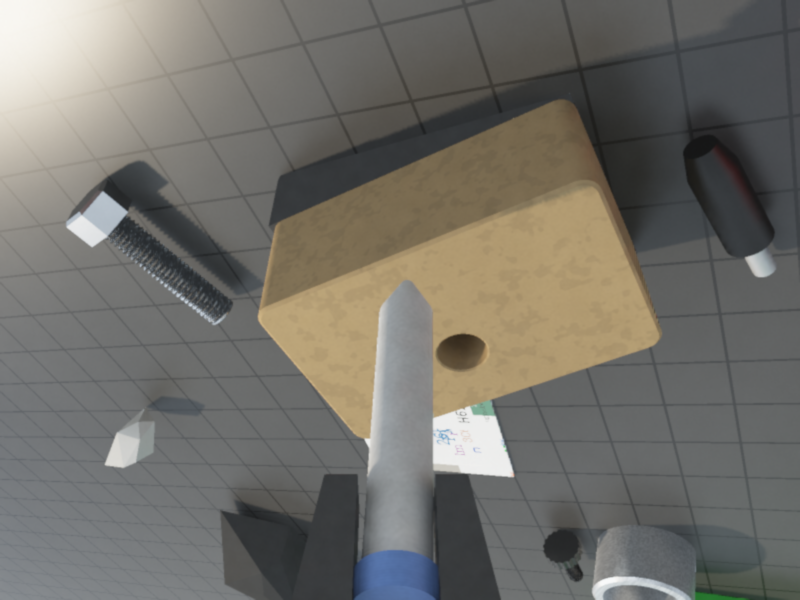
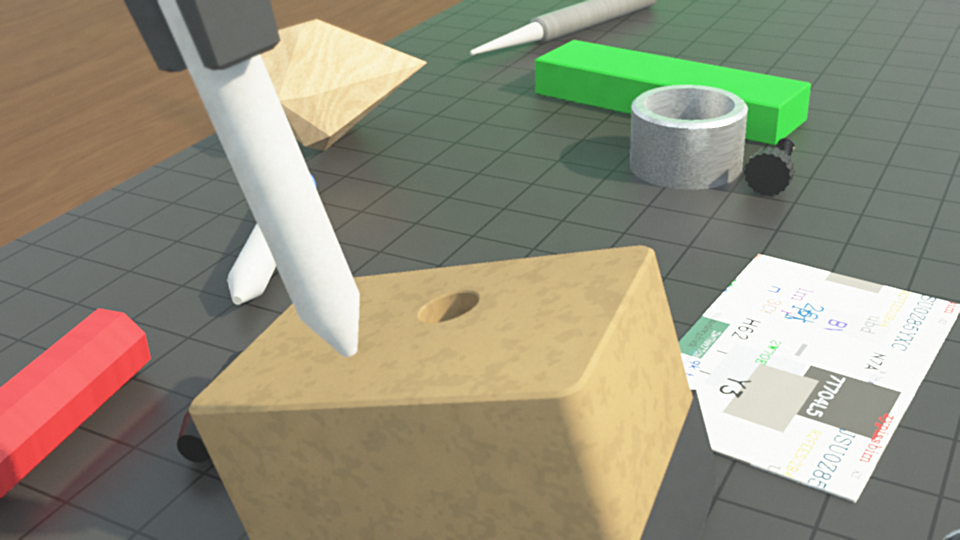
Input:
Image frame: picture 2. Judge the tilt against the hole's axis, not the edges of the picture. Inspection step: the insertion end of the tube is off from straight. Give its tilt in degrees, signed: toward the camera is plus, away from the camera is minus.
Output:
-2°
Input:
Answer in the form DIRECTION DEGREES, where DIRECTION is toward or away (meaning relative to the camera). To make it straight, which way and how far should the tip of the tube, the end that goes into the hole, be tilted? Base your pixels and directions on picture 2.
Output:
toward 2
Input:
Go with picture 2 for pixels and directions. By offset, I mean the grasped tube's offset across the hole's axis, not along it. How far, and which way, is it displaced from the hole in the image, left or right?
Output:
18.9 mm left
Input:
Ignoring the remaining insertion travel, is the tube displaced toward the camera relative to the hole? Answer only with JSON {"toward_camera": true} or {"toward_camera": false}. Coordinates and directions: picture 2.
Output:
{"toward_camera": true}
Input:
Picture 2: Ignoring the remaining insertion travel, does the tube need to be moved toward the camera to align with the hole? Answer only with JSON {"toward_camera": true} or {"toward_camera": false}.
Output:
{"toward_camera": false}
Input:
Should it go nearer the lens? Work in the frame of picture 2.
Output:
No
